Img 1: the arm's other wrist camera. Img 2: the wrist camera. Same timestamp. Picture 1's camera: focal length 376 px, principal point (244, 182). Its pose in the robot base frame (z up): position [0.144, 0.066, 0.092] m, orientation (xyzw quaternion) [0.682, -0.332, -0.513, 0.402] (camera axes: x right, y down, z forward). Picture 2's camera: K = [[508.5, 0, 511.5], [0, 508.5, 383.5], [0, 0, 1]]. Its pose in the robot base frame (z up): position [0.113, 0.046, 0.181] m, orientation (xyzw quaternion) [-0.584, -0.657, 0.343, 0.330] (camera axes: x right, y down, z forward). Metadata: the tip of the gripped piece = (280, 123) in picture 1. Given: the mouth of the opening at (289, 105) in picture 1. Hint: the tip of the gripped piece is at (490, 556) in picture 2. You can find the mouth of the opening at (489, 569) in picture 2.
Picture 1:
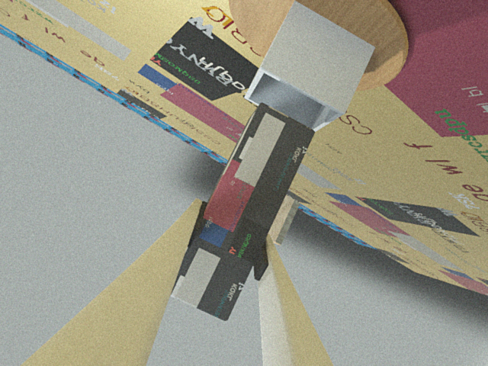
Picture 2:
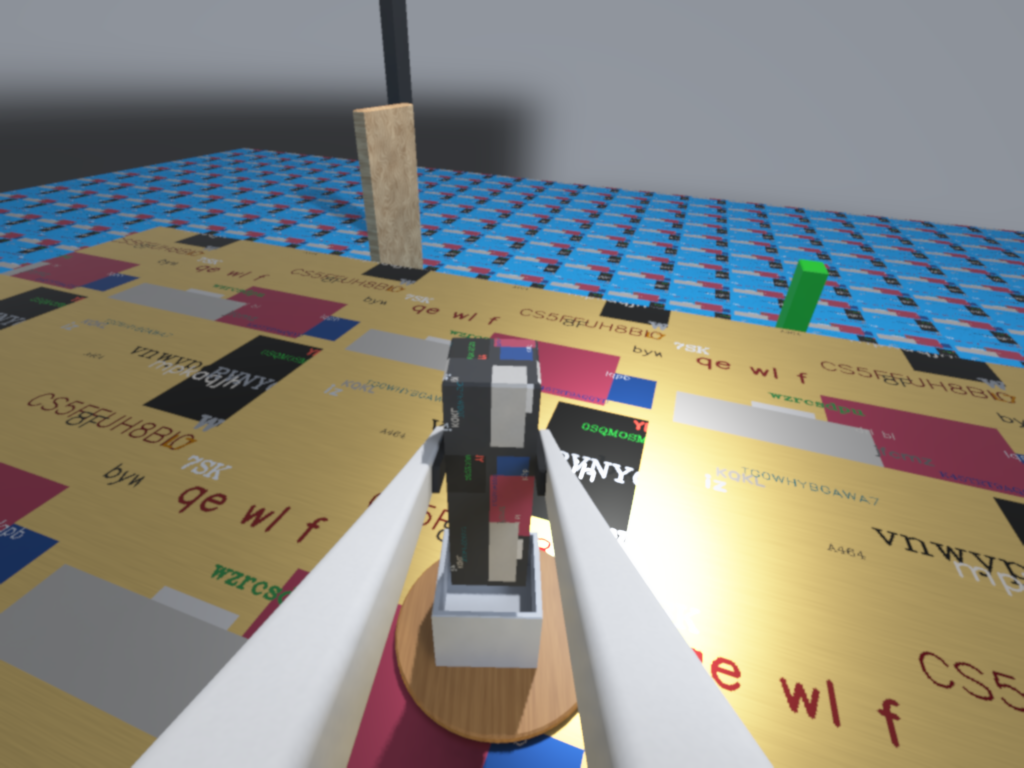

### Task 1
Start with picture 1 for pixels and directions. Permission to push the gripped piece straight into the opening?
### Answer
Yes. It's lined up and straight, so push it straight in.

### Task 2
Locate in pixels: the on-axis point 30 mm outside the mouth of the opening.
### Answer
(257, 171)

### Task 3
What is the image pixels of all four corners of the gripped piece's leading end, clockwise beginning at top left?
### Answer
(262, 102), (313, 130), (296, 141), (251, 117)

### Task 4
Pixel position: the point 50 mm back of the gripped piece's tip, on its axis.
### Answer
(225, 238)

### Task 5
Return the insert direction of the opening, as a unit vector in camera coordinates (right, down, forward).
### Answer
[0.43, -0.89, 0.15]

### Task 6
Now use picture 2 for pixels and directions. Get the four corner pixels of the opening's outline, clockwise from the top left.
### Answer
(448, 532), (533, 534), (536, 612), (438, 610)

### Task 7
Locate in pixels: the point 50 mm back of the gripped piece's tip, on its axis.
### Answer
(491, 438)

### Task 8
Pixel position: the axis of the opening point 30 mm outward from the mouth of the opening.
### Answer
(490, 507)

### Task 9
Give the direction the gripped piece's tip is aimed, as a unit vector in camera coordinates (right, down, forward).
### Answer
[-0.03, 0.84, 0.55]

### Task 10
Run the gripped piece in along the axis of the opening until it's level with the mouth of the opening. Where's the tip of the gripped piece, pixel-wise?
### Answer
(489, 573)

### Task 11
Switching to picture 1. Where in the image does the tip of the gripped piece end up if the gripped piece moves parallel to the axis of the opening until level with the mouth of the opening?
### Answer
(289, 104)
